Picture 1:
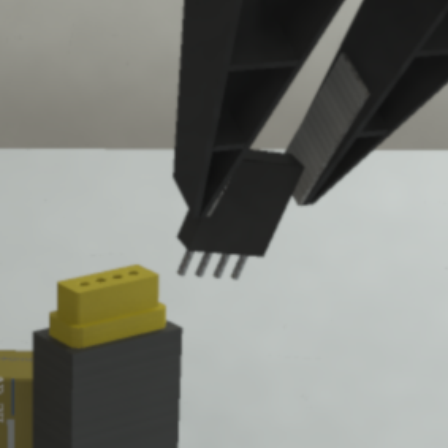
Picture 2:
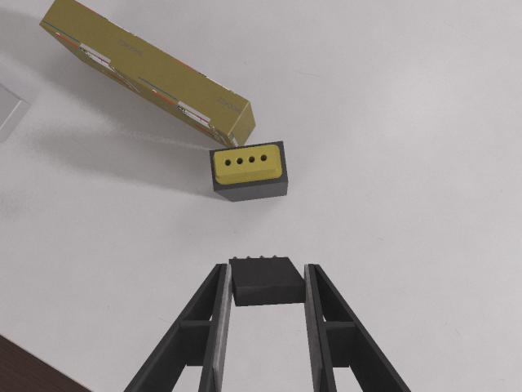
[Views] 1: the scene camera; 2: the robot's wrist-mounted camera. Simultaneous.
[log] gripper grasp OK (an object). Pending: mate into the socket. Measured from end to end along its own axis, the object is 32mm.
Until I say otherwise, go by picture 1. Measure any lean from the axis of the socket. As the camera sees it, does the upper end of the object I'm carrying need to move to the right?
No

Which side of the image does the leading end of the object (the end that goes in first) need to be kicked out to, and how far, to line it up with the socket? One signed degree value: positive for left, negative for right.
-19°

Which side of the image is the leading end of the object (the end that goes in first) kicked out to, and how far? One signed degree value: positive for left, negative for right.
19°

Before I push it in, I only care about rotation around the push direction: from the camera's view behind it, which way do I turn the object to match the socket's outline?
Counterclockwise

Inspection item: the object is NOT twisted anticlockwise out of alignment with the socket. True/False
True

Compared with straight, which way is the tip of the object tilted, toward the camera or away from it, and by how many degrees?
Away from the camera, 8°

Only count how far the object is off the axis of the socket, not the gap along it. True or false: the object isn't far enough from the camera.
True

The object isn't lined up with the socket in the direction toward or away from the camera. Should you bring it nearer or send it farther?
Farther

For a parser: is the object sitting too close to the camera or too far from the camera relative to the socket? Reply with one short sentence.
It is too close to the camera.

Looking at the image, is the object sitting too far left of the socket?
No
